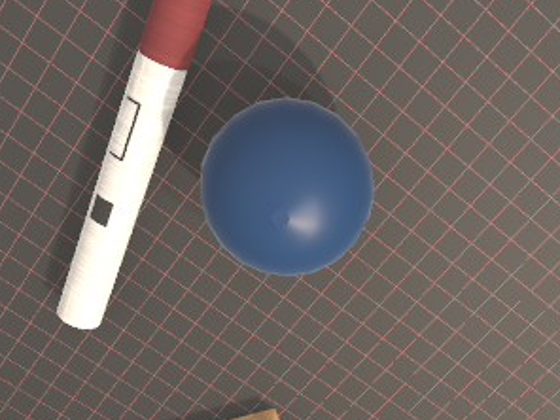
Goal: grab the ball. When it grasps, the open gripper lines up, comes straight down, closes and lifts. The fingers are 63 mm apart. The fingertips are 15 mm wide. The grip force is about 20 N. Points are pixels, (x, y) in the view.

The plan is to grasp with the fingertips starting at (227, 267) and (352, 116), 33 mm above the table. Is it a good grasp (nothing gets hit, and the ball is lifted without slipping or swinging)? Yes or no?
Yes
